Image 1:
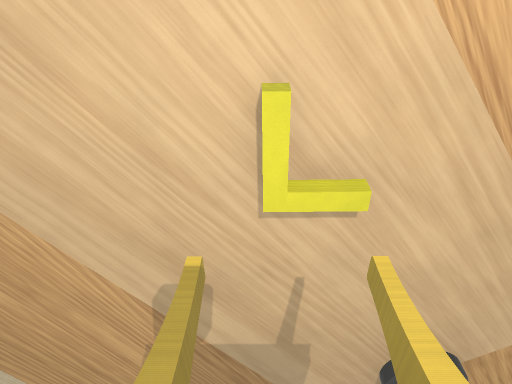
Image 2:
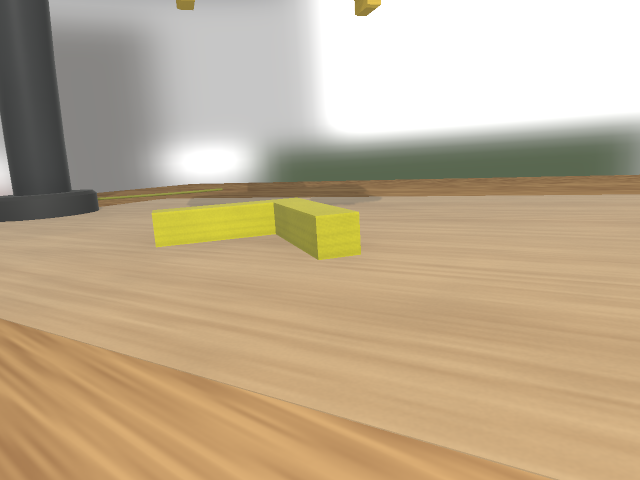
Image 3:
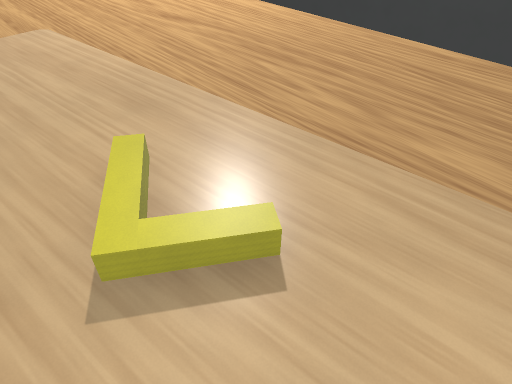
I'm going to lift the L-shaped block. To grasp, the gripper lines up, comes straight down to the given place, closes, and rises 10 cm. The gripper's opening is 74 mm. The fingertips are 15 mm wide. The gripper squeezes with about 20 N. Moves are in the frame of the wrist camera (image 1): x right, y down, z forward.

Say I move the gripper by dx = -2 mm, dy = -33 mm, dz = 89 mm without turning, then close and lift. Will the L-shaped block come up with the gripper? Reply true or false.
false

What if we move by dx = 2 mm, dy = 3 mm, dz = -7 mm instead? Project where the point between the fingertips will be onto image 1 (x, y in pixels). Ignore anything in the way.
(293, 277)

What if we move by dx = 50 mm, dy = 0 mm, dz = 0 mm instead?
(398, 266)

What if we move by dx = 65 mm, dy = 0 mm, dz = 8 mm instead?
(422, 262)

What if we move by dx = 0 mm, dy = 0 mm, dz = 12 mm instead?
(283, 260)

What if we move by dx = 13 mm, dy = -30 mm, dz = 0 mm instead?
(315, 199)

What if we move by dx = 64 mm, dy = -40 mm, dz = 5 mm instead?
(422, 178)

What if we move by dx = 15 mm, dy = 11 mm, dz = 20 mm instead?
(312, 278)
